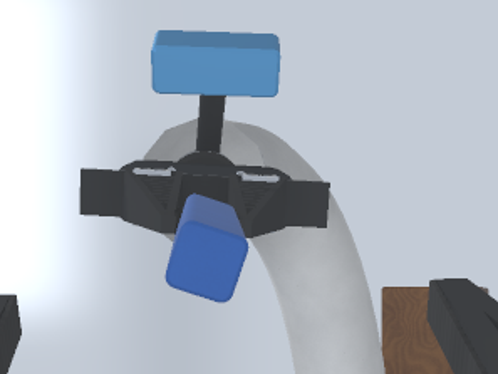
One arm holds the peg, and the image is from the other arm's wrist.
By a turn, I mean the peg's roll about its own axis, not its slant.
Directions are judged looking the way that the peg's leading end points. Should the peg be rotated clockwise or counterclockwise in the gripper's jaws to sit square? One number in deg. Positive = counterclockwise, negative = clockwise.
-15
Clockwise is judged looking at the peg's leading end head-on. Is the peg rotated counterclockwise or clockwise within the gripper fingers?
Clockwise
